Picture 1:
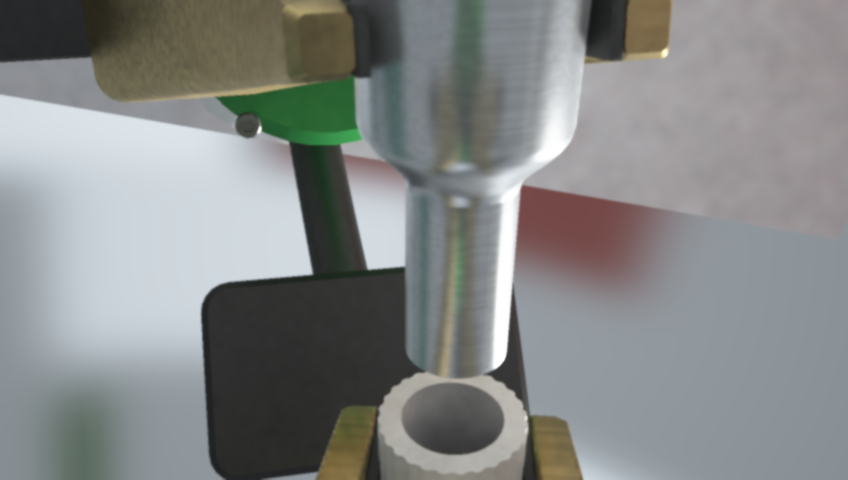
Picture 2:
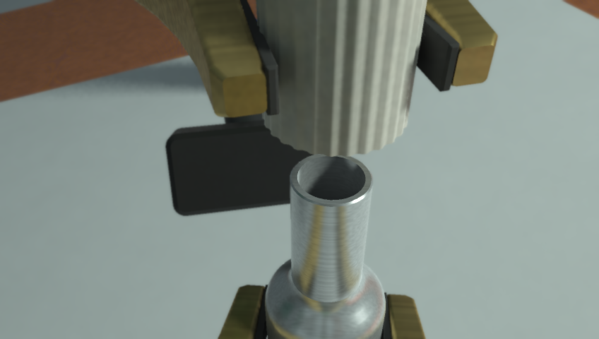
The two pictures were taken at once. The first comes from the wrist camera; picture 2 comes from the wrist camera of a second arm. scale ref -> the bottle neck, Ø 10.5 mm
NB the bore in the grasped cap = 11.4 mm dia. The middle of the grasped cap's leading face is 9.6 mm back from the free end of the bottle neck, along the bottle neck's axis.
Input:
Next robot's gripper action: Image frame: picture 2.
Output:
It's lined up and straight, so slide it straight on.
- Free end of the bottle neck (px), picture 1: [455, 346]
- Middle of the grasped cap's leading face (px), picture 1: [452, 416]
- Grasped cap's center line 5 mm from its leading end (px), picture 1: [451, 449]
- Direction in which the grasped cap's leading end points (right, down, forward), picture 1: [0.01, -0.87, -0.49]
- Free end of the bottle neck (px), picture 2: [331, 176]
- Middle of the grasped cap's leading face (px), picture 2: [334, 112]
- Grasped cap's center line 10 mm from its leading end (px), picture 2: [338, 29]
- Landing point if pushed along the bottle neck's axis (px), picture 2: [331, 176]
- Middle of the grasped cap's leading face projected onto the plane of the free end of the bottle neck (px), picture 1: [455, 346]

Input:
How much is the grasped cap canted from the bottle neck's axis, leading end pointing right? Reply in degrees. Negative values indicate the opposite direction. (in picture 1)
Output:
0.0
